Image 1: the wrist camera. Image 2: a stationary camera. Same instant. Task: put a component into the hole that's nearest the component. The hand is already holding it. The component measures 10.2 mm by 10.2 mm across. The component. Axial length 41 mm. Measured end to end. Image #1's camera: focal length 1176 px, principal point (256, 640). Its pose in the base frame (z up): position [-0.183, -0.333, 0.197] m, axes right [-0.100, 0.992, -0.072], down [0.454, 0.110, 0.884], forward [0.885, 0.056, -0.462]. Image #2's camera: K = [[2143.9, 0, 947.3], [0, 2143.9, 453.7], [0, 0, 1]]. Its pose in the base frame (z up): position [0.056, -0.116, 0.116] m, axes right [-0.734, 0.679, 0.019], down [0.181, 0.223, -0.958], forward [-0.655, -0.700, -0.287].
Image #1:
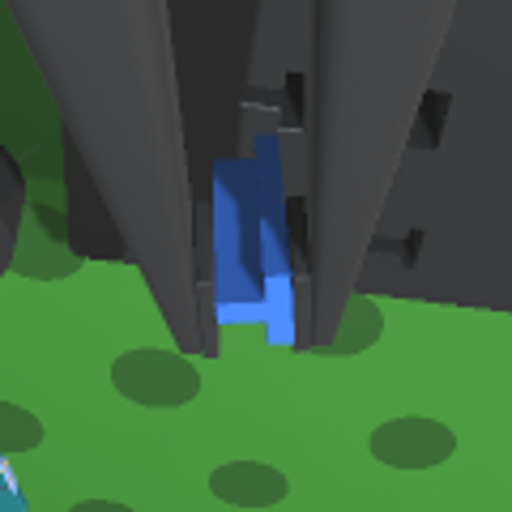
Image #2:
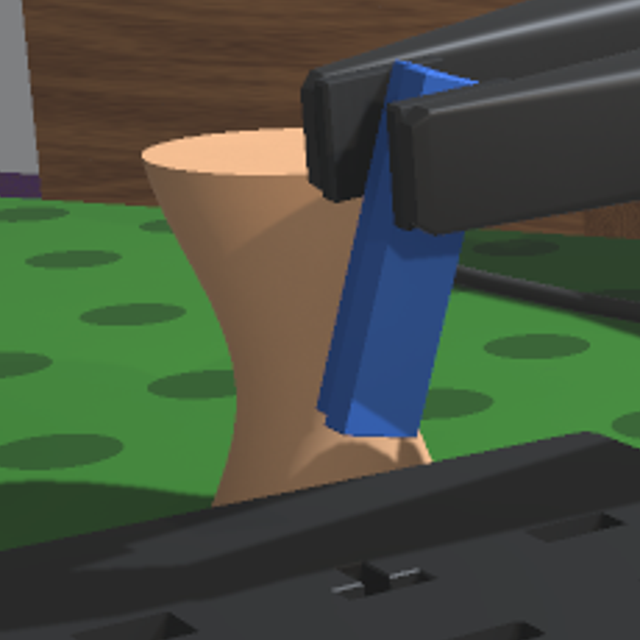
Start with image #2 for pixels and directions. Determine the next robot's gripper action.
Tilt the component's rear end 15° to the left and 3° nearer to the camera, pivoting on its tip. Roll it 9° clockwise, as seen from its rear end. Shift the component 1.0 mm to the right and 3.4 mm nearer to the camera. Then push it straight in.
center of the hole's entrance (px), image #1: (274, 99)
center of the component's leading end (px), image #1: (246, 167)
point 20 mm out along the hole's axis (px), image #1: (266, 186)
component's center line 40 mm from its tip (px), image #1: (254, 309)
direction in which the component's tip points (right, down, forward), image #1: [-0.03, -0.74, 0.67]
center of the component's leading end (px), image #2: (353, 424)
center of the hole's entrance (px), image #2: (371, 576)
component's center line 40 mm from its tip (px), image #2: (431, 77)
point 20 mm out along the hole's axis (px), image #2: (360, 407)
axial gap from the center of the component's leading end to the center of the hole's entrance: 17.2 mm
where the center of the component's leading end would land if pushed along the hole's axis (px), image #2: (362, 567)
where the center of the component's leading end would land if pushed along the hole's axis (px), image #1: (254, 93)
